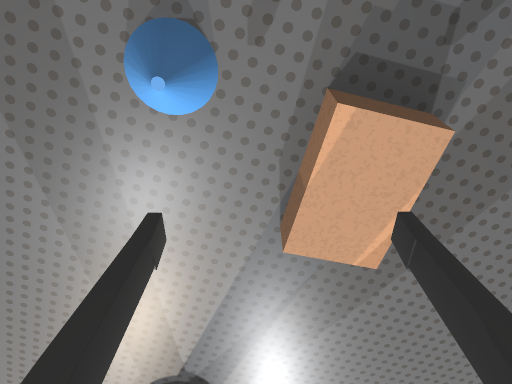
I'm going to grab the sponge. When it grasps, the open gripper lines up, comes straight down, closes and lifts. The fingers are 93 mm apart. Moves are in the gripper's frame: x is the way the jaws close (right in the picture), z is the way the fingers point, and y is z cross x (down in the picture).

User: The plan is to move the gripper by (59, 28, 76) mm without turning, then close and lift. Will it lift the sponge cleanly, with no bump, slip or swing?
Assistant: Yes

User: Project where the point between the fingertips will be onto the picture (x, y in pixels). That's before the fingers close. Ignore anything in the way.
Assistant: (363, 188)

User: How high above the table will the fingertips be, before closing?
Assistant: 14 mm

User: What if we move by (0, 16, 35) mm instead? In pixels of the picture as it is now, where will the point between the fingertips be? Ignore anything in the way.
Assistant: (273, 210)

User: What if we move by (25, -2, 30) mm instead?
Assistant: (328, 184)

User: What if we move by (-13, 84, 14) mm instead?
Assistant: (249, 330)

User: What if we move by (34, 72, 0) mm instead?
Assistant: (341, 338)

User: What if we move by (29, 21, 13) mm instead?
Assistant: (337, 244)

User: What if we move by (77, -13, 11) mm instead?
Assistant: (463, 183)

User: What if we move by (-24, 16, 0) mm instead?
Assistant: (223, 255)

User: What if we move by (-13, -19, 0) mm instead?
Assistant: (246, 186)
